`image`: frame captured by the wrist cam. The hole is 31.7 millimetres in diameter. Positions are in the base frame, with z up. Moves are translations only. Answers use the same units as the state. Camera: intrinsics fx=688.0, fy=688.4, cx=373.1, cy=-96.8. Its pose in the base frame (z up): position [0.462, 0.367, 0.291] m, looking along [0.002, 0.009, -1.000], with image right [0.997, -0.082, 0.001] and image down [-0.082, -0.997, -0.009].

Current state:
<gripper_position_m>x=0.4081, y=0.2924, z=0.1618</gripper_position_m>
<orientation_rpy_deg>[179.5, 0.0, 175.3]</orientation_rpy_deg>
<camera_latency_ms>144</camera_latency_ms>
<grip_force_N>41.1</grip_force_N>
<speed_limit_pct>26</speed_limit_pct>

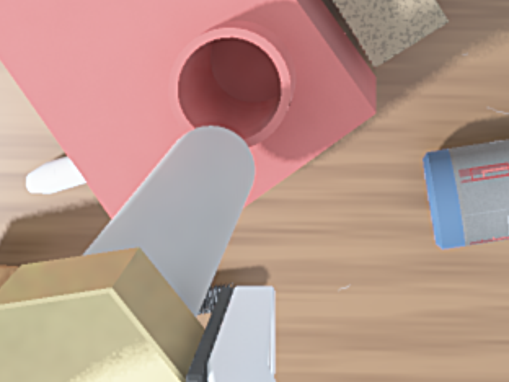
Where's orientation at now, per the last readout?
[179.5, 0.0, 175.3]
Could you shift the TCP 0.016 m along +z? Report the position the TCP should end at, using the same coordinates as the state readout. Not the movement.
x=0.4081, y=0.2924, z=0.1778
